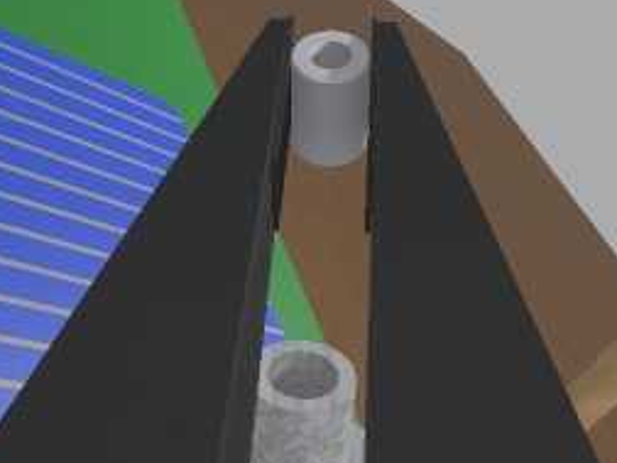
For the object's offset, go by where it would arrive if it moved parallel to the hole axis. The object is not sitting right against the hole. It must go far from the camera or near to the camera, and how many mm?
Near to the camera, by 2.9 mm.
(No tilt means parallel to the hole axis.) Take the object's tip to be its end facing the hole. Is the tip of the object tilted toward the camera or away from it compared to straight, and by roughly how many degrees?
Away from the camera, 19°
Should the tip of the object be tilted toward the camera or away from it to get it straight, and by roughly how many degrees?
Toward the camera, 19°
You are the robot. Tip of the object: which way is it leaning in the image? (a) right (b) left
a
